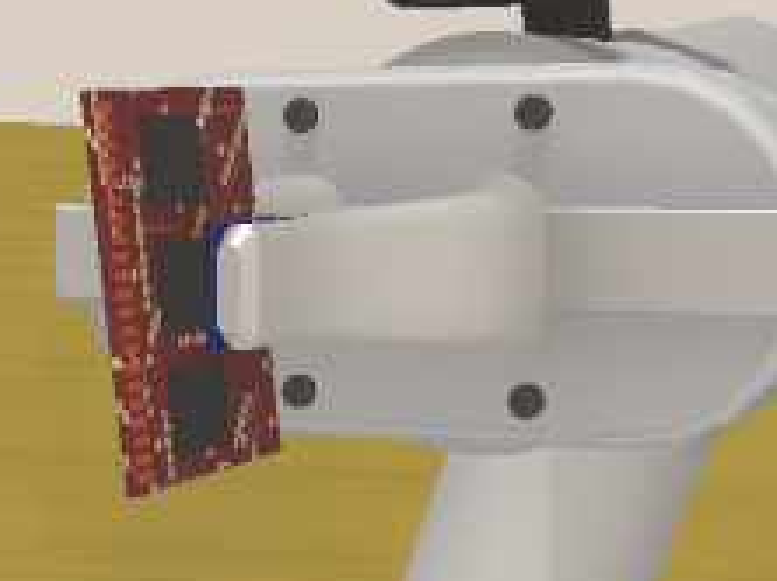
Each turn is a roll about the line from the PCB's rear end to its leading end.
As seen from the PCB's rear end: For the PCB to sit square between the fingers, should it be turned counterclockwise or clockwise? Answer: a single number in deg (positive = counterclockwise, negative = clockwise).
+7

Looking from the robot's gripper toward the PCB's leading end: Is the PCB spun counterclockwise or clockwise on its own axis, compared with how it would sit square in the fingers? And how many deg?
clockwise, 7°

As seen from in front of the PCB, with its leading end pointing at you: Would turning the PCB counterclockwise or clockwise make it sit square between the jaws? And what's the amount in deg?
clockwise, 7°

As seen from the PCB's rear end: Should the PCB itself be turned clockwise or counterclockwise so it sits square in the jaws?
counterclockwise
